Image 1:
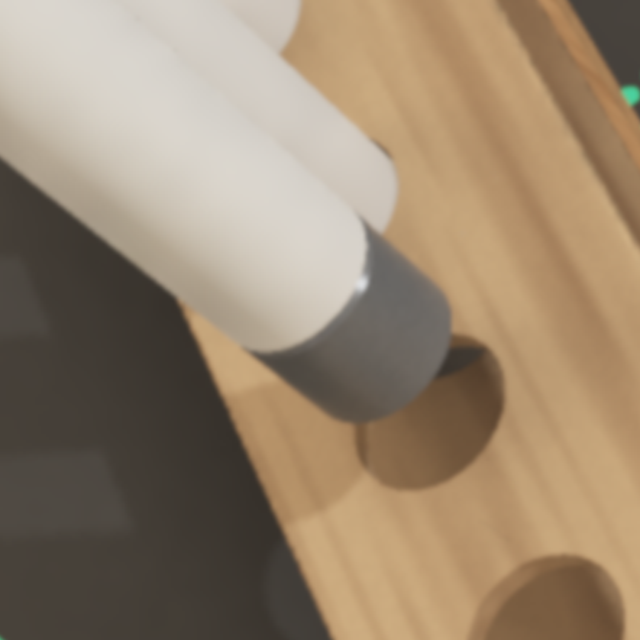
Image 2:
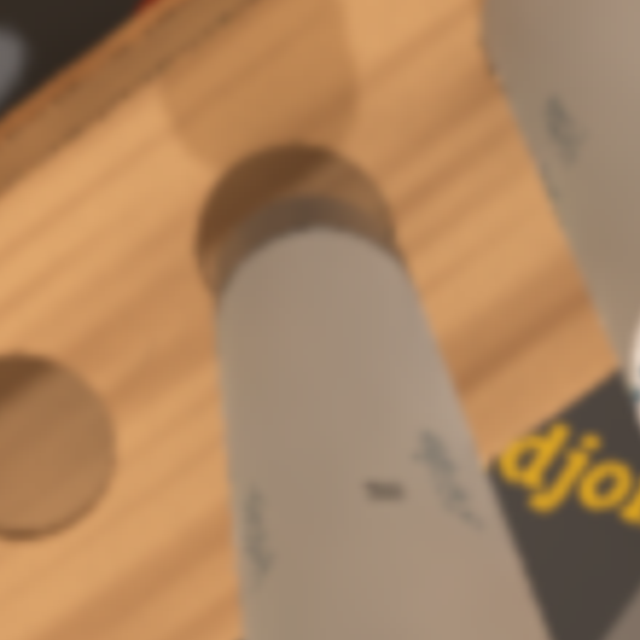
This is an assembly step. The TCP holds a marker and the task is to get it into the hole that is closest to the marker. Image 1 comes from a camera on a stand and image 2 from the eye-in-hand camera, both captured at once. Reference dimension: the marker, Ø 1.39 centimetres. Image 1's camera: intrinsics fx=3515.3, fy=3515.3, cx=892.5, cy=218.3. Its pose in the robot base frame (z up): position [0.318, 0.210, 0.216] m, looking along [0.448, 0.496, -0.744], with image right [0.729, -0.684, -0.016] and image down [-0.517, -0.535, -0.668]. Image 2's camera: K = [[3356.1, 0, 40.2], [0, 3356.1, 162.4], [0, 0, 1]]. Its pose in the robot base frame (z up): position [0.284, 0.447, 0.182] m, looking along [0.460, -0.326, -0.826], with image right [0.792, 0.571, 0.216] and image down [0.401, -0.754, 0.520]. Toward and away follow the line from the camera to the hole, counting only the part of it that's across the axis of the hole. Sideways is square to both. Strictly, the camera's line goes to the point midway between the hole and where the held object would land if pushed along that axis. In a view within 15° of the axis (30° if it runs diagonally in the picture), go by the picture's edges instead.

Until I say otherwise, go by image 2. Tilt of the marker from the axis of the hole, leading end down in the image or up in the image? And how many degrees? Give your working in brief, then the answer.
Leading end at [310, 289]
50 mm back along its center line: [354, 479]
If it were straight, that would be at [332, 512]
The difference has a component of 32.6 px up in the image
At about 17.27 px/mm, that's 32.6 / 17.27 = 1.9 mm
Its back end leans asin(1.9 / 50) = 2° that way, so its leading end points down in the image
=> Down, 2°

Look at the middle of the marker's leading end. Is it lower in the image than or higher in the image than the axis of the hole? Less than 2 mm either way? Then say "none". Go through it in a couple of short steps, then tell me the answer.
Leading end at [310, 289], hole at [295, 241]
Gap along the axis ≈ 9.5 mm
Pushed straight in, it lands at [306, 257]
Its miss has a component of 16.0 px down in the image
Scale that way ≈ 13.37 px/mm
Offset = 16.0 / 13.37 = 1.2 mm
=> none

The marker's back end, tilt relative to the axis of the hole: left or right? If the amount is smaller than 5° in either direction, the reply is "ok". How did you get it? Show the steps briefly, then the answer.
Leading end at [310, 289]
50 mm back along its center line: [354, 479]
If it were straight, that would be at [332, 512]
The difference has a component of 21.6 px right
At about 18.11 px/mm, that's 21.6 / 18.11 = 1.2 mm
Its back end leans asin(1.2 / 50) = 1° that way, so its leading end points left
=> ok

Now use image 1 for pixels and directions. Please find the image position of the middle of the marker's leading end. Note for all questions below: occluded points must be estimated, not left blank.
[385, 352]

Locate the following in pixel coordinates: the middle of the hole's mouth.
[429, 411]

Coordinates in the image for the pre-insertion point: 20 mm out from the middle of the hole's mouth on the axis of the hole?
[302, 305]

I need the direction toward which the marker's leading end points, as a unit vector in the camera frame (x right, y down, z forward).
[0.43, 0.48, 0.76]

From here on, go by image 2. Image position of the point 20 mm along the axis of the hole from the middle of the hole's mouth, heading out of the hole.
[301, 310]

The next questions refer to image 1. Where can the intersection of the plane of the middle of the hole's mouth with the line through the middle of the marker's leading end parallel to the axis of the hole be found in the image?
[443, 401]

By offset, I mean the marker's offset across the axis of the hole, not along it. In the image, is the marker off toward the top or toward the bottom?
Top

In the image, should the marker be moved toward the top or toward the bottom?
Bottom
